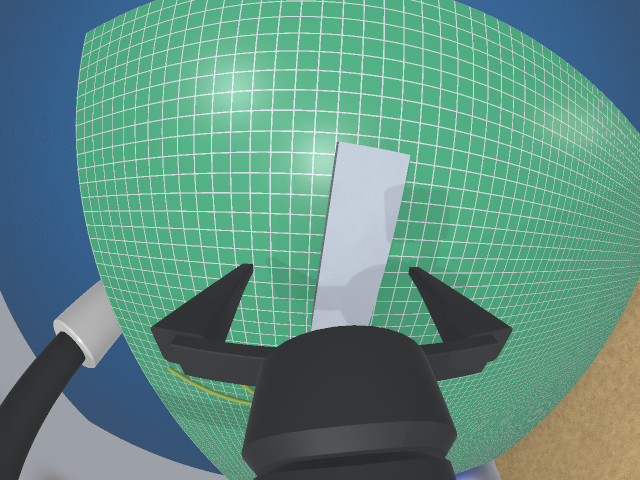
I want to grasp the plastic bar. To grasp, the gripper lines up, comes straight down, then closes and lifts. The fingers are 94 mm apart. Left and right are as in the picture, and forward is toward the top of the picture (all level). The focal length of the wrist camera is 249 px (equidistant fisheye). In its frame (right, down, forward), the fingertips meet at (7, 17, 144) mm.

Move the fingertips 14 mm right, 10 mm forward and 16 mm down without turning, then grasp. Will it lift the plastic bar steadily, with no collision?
Yes.
